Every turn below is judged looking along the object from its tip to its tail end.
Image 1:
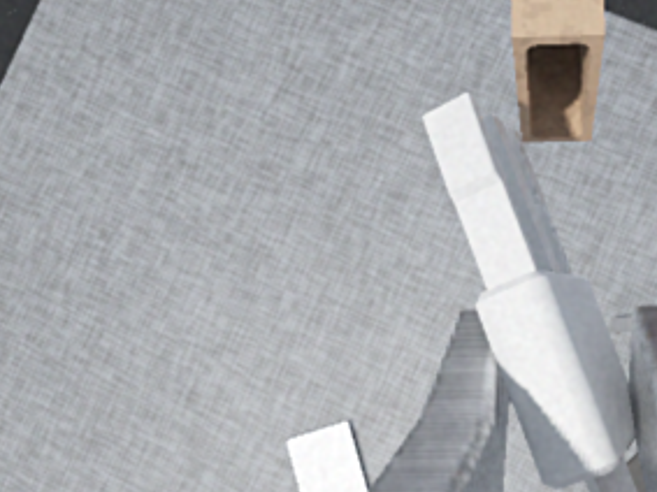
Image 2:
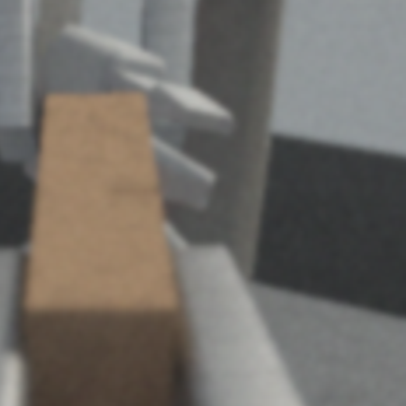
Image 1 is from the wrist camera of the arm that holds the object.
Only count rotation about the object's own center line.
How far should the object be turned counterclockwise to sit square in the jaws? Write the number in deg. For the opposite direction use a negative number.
17

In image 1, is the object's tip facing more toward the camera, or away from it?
away

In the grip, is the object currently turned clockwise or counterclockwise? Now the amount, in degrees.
clockwise, 17 degrees

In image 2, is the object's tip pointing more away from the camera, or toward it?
toward
